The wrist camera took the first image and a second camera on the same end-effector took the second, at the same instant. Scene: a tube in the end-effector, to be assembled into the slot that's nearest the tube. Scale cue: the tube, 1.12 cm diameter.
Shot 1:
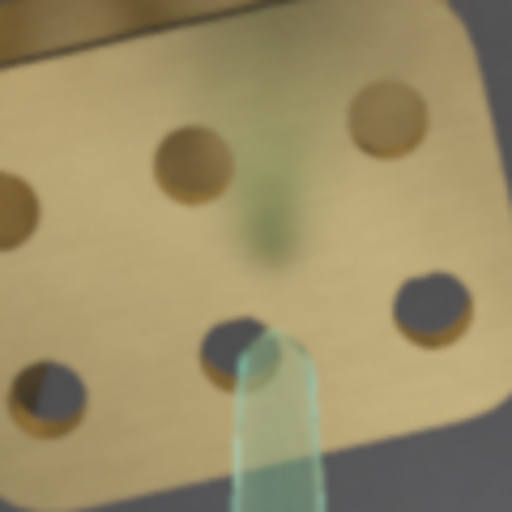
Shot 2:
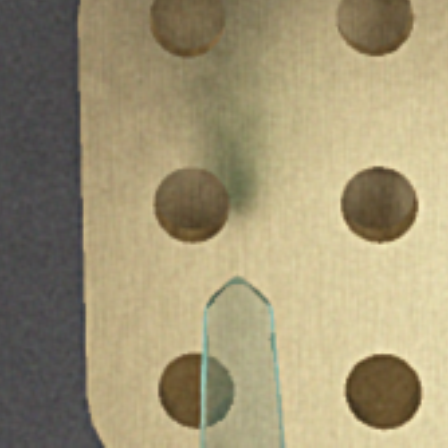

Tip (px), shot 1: [275, 336]
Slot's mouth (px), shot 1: [240, 355]
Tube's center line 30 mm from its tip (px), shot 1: [277, 463]
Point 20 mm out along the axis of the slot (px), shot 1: [238, 436]
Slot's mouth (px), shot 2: [191, 205]
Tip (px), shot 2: [237, 283]
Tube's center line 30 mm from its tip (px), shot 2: [241, 405]
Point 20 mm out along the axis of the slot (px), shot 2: [184, 267]
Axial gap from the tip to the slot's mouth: 10.8 mm
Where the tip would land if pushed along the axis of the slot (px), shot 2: [238, 249]
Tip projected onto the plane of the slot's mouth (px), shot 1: [274, 298]

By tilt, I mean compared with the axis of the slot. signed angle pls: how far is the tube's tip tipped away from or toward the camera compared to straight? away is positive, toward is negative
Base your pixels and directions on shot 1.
+2.1°

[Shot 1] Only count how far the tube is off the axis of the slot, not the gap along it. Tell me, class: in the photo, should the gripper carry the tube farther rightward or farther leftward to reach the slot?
It should carry it farther leftward.

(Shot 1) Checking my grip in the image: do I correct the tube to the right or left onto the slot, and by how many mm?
Left, 5.7 mm

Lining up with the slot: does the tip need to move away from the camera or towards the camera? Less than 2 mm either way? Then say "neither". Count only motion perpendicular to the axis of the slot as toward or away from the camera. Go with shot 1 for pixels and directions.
Away

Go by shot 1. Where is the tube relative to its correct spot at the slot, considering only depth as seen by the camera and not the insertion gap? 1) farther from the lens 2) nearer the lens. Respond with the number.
2

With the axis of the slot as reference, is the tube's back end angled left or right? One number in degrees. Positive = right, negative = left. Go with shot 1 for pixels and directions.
-0.6

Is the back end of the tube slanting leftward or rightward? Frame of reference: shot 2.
It slants rightward.
